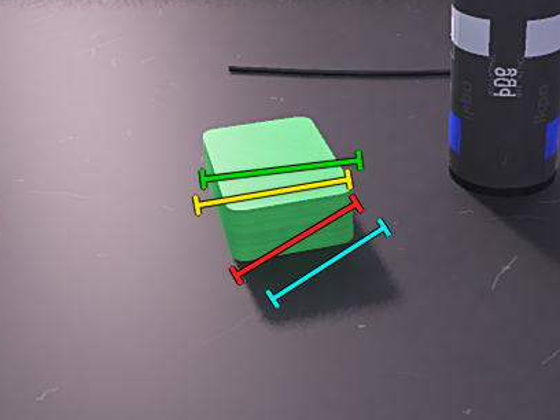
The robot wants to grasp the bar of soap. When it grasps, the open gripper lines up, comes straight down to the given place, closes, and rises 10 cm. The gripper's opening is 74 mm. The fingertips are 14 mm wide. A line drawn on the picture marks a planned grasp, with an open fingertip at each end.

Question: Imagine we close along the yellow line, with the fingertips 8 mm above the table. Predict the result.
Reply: It's held firmly, and lifts cleanly.
